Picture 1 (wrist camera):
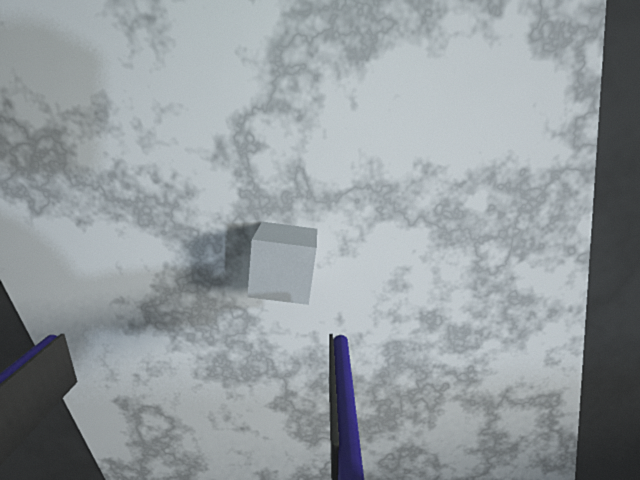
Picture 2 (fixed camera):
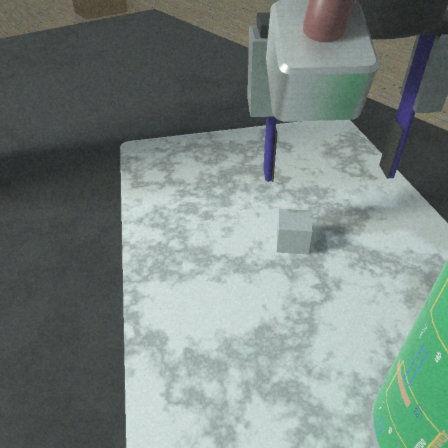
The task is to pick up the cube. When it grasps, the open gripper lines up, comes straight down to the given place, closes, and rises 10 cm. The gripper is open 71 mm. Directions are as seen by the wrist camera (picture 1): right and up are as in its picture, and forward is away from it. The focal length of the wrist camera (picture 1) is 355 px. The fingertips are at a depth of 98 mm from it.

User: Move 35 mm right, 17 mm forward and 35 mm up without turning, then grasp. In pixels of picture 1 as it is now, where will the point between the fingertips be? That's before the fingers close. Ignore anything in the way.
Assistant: [324, 233]

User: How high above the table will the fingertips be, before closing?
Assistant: 21 mm

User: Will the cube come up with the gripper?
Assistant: No.
